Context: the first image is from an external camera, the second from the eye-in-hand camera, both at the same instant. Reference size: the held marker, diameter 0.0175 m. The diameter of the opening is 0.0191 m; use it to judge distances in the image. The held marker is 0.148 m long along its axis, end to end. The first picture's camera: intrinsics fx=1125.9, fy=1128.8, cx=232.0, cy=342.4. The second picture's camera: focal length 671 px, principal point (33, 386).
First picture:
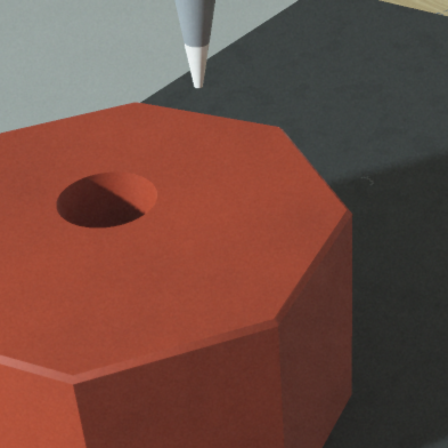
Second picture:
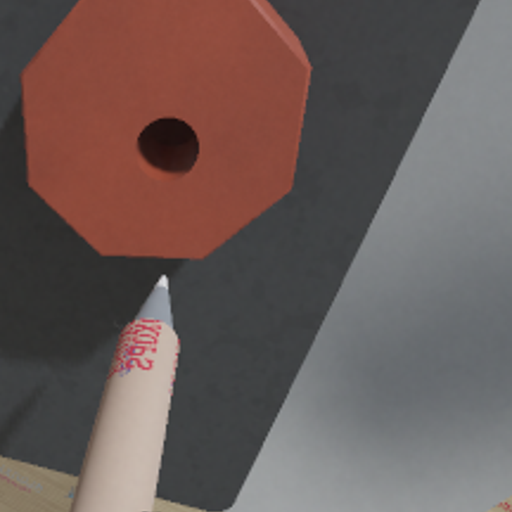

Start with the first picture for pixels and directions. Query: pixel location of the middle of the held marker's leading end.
(198, 86)
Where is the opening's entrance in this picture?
(106, 199)
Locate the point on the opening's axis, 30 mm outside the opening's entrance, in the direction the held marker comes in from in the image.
(82, 50)
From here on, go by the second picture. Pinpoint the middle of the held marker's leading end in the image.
(163, 277)
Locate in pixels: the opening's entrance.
(166, 150)
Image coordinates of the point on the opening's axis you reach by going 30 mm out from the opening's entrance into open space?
(159, 184)
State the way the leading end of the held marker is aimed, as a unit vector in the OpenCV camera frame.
[0.26, -0.61, 0.75]
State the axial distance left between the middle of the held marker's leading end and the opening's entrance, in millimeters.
2.3
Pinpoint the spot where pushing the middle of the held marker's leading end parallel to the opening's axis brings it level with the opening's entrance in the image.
(164, 274)
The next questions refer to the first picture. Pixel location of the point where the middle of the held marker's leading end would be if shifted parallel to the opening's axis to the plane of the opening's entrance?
(199, 96)
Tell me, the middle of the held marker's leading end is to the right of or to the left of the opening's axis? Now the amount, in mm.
20.8 mm right
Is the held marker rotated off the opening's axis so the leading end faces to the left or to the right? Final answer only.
Left
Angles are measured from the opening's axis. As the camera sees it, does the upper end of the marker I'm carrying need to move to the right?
No
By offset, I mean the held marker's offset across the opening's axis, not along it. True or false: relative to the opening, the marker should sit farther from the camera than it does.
False
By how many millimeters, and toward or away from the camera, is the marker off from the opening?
36.1 mm away from the camera.
